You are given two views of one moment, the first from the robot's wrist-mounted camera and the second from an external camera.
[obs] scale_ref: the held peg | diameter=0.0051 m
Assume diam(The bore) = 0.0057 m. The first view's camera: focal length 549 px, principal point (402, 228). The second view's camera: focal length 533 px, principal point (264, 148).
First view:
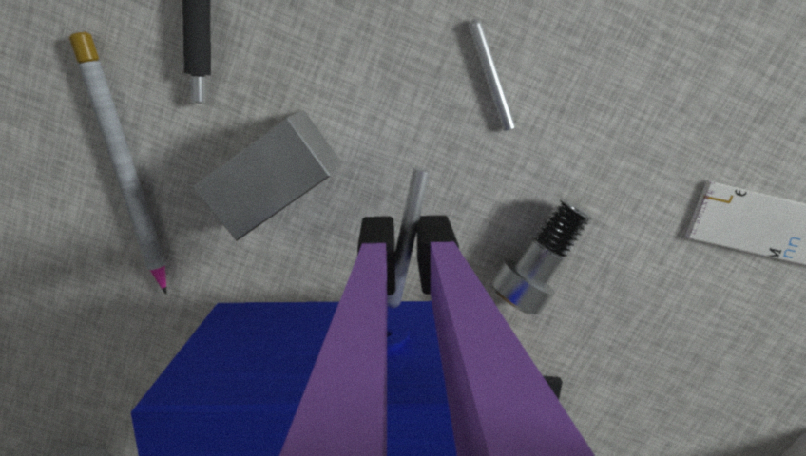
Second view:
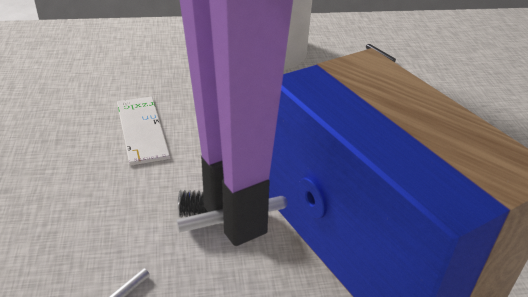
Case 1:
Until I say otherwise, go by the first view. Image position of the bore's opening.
(382, 332)
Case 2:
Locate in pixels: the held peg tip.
(391, 307)
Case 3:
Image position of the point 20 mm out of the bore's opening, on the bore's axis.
(380, 274)
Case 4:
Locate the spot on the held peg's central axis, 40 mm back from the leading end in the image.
(418, 184)
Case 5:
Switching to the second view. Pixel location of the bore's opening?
(309, 198)
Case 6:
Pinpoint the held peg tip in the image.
(287, 201)
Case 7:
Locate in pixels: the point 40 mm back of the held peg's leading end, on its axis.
(189, 223)
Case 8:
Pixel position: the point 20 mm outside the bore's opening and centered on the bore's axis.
(268, 216)
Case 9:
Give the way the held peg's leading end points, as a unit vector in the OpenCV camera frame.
[0.94, -0.19, 0.27]
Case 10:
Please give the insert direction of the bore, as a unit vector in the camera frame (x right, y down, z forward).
[0.85, -0.30, 0.43]
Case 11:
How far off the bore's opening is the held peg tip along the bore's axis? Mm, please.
9.1 mm
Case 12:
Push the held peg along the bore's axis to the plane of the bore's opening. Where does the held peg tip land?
(305, 193)
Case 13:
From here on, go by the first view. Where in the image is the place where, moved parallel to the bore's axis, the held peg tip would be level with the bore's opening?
(391, 333)
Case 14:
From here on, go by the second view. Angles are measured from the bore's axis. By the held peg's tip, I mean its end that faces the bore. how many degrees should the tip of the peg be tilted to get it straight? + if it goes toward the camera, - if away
-9°
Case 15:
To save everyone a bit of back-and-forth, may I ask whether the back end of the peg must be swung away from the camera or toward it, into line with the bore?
Toward
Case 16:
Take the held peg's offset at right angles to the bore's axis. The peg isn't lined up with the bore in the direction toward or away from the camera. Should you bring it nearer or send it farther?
Nearer
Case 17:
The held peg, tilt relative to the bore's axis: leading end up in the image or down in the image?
Down
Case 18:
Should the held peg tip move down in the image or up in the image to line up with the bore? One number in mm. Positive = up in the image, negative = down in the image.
-2.6
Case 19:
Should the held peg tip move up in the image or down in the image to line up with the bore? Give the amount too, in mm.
Down, 2.6 mm
